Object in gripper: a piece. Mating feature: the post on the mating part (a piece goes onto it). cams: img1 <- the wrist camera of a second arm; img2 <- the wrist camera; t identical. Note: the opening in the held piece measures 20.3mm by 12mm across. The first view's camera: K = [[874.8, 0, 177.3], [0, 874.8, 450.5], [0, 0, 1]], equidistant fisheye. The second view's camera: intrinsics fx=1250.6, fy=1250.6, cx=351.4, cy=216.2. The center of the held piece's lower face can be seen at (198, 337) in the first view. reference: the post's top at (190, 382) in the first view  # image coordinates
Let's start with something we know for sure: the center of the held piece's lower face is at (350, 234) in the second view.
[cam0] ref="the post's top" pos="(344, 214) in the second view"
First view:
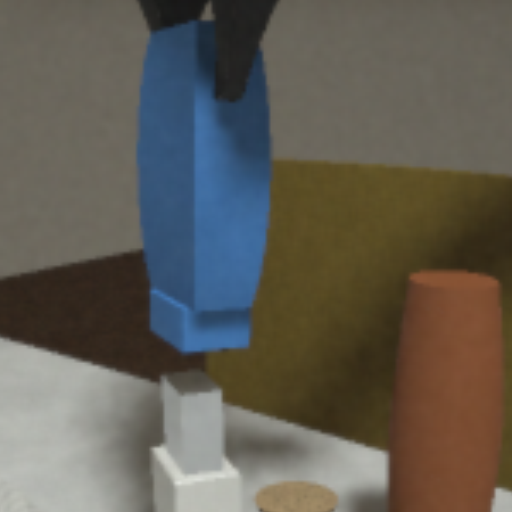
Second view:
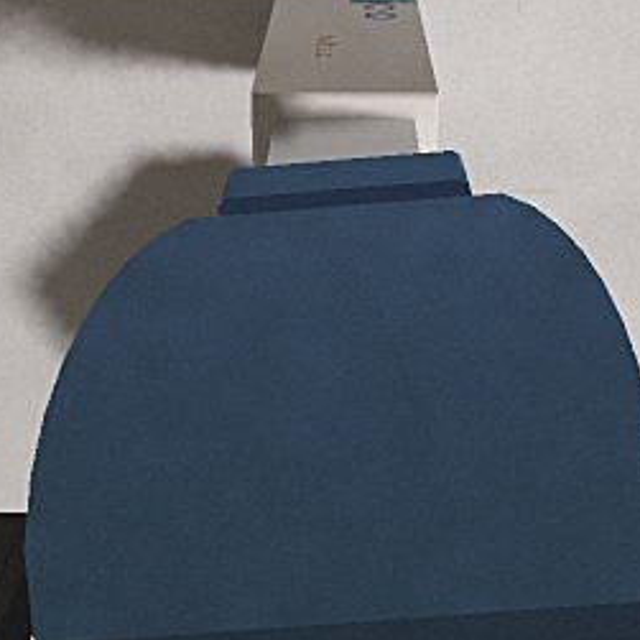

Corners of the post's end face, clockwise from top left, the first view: (161, 374), (200, 369), (222, 390), (180, 395)
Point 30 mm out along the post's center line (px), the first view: (186, 271)
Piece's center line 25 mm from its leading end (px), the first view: (198, 243)
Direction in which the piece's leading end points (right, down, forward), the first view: [0.00, 0.93, 0.37]
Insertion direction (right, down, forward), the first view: [0.04, 0.92, 0.38]
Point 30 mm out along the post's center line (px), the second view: (343, 321)
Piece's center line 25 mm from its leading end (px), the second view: (350, 323)
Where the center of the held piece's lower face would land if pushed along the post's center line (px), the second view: (350, 197)
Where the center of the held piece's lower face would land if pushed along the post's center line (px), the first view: (199, 381)
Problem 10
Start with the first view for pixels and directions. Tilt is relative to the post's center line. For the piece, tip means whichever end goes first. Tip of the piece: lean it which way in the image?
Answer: Right
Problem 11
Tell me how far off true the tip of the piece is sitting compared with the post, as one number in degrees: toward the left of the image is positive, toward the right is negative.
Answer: 2°
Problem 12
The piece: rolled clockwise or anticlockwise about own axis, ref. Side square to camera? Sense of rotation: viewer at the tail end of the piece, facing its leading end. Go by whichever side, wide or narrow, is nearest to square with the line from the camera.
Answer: Anticlockwise
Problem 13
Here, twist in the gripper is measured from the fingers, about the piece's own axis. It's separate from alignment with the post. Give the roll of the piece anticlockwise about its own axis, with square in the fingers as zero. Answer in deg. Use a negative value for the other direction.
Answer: 5
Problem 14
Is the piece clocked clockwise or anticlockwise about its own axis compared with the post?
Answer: Anticlockwise
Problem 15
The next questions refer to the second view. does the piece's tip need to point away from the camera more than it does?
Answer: no
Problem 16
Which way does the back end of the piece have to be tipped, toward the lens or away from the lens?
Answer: Away from the lens
